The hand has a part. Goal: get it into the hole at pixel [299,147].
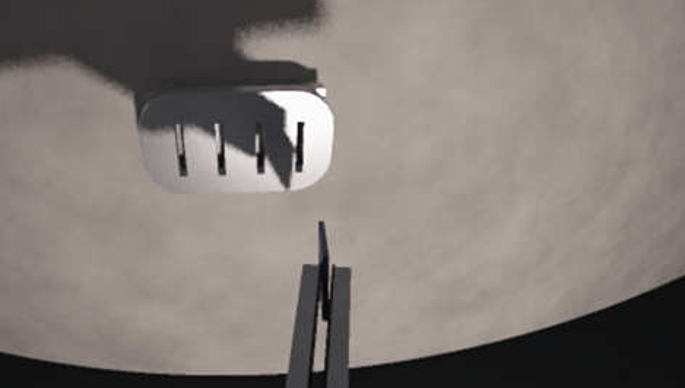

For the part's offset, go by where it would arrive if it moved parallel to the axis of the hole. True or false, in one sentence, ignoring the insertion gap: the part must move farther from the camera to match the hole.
False, it must not move farther from the camera.
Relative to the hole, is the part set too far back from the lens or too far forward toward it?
Too far back from the lens, 22.1 mm.
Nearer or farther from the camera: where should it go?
nearer
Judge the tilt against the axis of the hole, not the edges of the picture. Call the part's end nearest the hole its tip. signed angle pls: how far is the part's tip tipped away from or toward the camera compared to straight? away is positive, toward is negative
+21°
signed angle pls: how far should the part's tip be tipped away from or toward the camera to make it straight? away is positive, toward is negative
-21°
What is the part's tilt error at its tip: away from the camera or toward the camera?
The tip is off by 21° away from the camera.
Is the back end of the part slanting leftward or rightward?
It slants leftward.
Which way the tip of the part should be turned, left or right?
It should be turned to the left.
